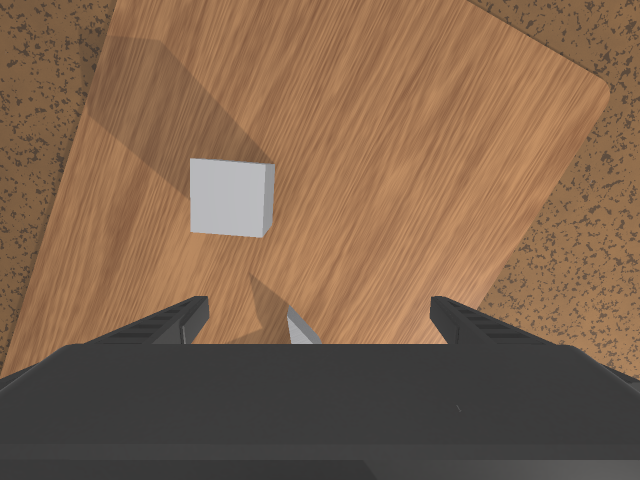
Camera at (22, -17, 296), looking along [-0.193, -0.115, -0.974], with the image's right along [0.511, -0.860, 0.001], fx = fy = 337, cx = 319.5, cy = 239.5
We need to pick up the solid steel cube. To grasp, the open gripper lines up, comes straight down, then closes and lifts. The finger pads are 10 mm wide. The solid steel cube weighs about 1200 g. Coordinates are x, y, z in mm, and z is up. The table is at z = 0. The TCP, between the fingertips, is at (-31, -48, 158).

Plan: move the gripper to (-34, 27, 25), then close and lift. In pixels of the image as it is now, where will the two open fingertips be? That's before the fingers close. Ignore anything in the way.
(176, 196) and (297, 196)

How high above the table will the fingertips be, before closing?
25 mm

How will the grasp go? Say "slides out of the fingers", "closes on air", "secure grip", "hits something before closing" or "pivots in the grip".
secure grip

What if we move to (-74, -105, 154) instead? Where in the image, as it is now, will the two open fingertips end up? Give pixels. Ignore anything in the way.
(274, 427) and (470, 427)

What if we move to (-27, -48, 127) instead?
(230, 276) and (415, 277)
